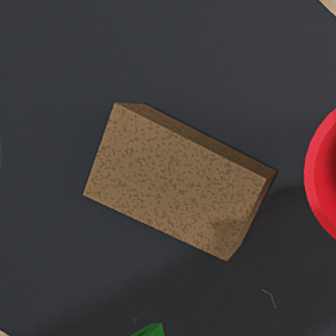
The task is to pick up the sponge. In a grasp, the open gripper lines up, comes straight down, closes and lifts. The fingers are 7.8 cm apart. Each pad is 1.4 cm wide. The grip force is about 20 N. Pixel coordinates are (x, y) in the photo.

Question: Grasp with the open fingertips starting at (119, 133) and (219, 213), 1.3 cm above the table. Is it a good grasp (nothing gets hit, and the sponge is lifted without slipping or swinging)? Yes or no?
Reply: No
